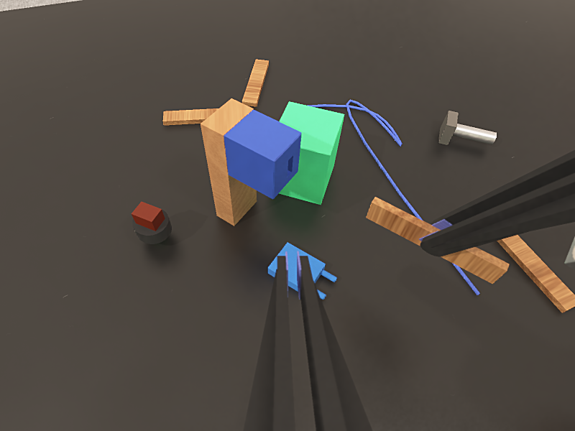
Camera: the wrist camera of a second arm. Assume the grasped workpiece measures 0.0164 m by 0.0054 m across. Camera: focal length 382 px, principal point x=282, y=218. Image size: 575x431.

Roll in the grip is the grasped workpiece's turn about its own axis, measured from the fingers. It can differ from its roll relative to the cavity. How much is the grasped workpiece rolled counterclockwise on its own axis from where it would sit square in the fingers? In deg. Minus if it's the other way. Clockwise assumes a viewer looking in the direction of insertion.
-13

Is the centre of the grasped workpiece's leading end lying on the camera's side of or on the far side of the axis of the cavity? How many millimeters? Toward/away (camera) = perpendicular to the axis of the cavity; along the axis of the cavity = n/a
0 mm

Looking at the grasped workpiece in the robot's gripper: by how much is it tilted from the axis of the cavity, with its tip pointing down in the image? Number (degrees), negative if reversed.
0
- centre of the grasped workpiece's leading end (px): x=370, y=207
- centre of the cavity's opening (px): x=290, y=166
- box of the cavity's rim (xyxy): [287, 155, 293, 177]
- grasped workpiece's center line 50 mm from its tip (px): x=444, y=245
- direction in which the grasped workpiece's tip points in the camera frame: [-0.83, -0.47, 0.30]
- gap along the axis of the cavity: 62 mm
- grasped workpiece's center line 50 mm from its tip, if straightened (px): x=444, y=245
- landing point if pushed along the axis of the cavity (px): x=290, y=166
